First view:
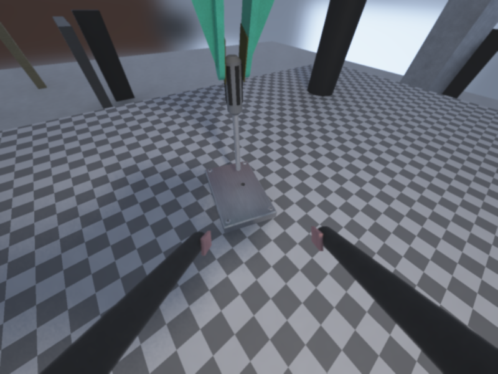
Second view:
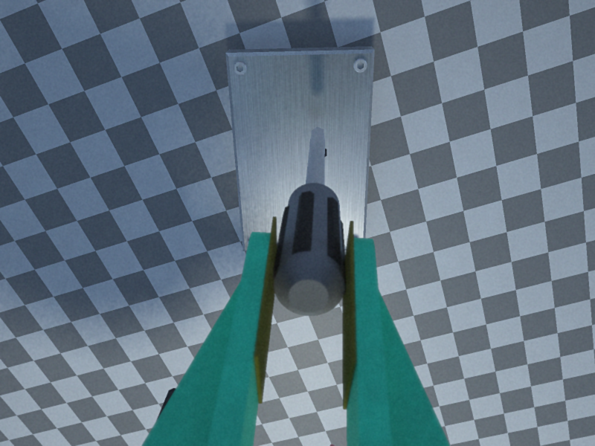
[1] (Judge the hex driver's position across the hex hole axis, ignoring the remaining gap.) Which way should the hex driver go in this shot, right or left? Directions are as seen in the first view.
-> It should go right.
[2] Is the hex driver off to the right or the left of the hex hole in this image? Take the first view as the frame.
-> The left
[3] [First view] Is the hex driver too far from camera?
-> Yes
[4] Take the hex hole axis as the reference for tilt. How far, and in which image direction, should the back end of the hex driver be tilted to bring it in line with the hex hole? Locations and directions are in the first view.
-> 2.4° to the right
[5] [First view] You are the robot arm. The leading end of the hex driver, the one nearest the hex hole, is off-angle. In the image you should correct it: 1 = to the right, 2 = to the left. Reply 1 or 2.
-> 2
